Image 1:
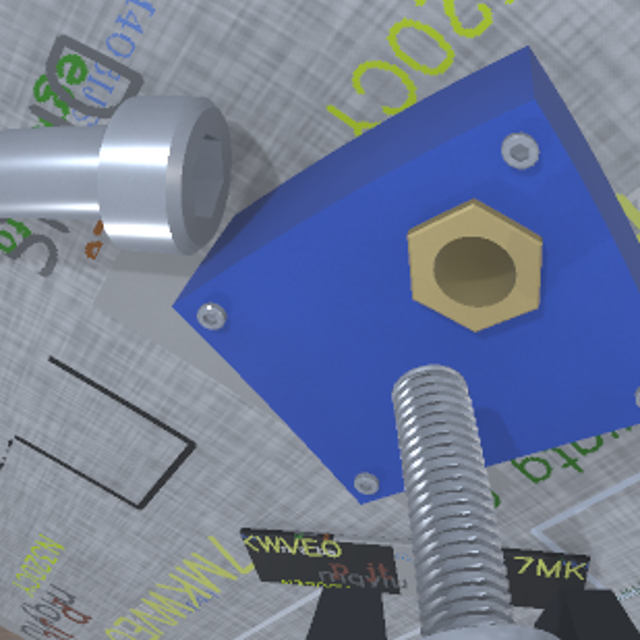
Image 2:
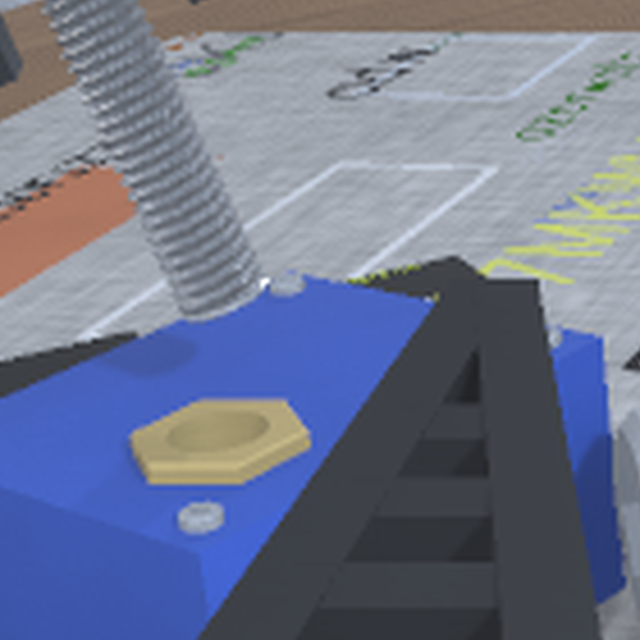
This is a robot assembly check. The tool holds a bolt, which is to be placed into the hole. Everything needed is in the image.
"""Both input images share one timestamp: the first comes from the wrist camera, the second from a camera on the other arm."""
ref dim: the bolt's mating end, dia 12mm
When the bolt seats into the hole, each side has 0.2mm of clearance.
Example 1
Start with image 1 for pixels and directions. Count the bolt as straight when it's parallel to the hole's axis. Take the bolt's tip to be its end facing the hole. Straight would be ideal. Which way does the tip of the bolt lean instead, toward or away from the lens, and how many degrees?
Toward the lens, 4.1°
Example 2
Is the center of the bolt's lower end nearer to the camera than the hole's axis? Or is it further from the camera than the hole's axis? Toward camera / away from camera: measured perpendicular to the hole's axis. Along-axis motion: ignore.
further
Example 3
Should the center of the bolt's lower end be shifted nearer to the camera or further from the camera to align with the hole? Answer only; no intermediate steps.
nearer
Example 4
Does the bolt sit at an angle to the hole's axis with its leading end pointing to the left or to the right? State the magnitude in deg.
15.5° left
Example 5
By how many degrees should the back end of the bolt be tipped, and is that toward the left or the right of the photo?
15.5°, toward the left.
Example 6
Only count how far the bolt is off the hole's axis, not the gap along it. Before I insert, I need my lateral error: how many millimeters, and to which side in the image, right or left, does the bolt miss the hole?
3.8 mm, left
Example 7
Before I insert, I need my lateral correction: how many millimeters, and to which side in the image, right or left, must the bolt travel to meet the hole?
3.8 mm, right
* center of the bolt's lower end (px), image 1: (429, 390)
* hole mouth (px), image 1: (474, 272)
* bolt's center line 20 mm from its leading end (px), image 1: (448, 496)
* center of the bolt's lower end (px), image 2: (227, 301)
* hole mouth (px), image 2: (217, 431)
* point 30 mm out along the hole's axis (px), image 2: (181, 192)
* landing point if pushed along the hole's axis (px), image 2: (238, 378)
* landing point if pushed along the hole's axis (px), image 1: (437, 350)
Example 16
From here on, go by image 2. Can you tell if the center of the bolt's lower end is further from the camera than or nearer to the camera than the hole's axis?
further
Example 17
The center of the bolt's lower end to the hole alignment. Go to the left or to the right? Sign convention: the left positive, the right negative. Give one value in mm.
3.5
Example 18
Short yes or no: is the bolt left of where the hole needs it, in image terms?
No
